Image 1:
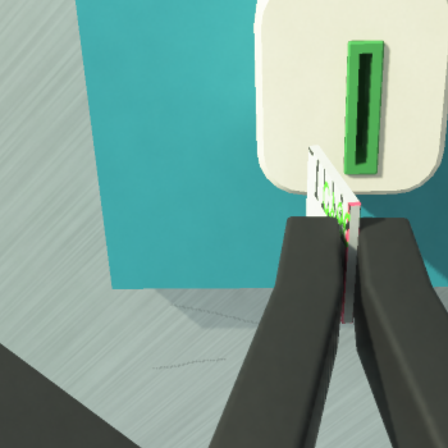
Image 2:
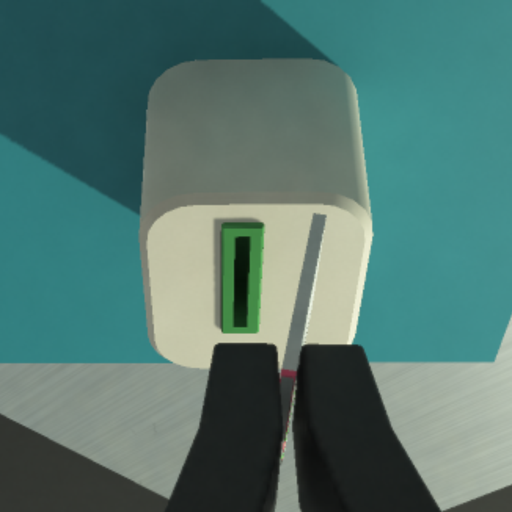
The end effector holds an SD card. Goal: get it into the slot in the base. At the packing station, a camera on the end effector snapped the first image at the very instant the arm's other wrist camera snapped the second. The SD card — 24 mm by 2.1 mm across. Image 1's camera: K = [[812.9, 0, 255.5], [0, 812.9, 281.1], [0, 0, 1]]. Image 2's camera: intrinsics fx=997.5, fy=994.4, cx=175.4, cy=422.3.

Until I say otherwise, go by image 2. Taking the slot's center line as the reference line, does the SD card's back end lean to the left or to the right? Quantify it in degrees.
11° left
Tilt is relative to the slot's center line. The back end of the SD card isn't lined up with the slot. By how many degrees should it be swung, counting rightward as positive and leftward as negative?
+11°
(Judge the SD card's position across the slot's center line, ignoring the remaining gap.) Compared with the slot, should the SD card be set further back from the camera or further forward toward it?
Further back
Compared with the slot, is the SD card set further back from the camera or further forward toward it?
Further forward
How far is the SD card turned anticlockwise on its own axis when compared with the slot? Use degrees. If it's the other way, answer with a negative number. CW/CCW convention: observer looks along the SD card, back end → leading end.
-2
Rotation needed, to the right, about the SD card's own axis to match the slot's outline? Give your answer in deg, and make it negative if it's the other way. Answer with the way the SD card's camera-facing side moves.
-2
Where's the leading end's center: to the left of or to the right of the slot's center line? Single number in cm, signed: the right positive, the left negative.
1.24
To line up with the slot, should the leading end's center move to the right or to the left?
Left
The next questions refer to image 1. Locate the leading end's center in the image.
(311, 199)
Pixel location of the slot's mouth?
(363, 111)
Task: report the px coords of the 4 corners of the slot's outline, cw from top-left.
(359, 53), (372, 53), (367, 165), (354, 165)
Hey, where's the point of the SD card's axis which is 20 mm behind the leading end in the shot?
(334, 238)
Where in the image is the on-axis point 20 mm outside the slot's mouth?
(372, 143)
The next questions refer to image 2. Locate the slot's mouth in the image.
(241, 284)
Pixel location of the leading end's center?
(312, 265)
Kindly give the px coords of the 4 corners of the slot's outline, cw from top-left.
(234, 236), (250, 236), (247, 327), (233, 327)
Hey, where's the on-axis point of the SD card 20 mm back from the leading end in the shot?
(293, 359)
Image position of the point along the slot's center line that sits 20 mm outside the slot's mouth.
(242, 370)
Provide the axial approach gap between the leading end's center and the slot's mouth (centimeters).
1.01
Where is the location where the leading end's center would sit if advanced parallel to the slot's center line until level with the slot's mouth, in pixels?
(309, 221)
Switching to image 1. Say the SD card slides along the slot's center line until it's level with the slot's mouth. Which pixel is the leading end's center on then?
(309, 180)
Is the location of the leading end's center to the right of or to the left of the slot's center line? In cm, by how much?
1.40 cm left
